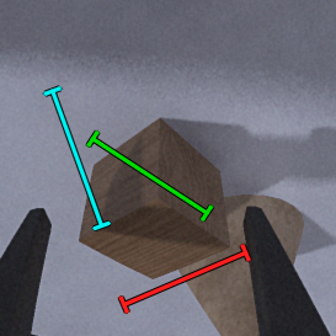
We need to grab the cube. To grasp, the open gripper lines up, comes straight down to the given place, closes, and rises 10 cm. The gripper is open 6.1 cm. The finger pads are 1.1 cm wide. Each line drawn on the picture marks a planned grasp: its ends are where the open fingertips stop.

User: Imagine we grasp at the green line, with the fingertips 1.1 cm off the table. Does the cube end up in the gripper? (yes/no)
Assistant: yes
